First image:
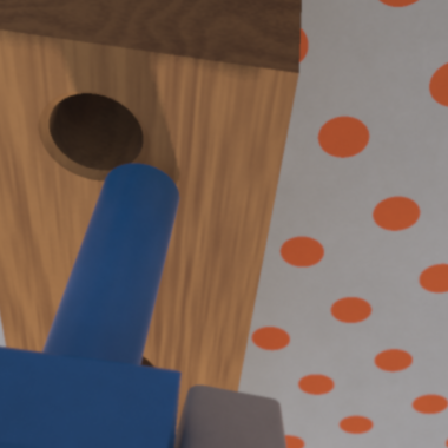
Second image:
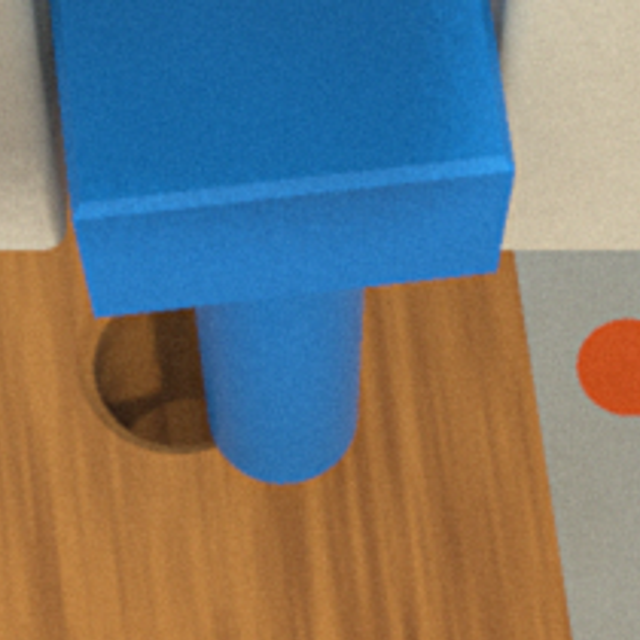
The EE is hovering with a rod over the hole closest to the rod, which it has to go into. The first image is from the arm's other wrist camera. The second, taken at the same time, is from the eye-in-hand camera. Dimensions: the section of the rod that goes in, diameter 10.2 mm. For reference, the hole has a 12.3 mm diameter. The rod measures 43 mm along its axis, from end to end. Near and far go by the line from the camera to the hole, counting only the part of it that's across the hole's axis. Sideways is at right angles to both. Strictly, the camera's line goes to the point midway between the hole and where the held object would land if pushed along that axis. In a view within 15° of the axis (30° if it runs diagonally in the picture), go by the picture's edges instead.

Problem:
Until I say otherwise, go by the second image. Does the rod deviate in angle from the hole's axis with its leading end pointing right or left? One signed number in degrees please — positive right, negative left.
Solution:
1

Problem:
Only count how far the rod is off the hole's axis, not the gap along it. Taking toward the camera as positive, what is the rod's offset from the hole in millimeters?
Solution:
5.8 mm

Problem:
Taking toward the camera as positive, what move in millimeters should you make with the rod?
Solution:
-5.8 mm
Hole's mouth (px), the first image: [94, 138]
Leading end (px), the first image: [141, 193]
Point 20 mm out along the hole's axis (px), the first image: [52, 248]
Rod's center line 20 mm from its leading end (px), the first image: [106, 309]
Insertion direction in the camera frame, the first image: [0.06, -0.68, 0.73]
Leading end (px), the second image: [283, 413]
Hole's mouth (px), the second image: [179, 358]
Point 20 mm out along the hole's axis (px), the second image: [159, 198]
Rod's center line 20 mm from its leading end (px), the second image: [277, 258]
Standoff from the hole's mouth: 0.0025 m
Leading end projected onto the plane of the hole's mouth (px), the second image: [283, 429]
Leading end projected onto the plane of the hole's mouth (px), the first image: [144, 181]

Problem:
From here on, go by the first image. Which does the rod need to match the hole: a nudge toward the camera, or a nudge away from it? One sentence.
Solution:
It needs a nudge toward the camera.

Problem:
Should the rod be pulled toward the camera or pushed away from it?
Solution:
pulled
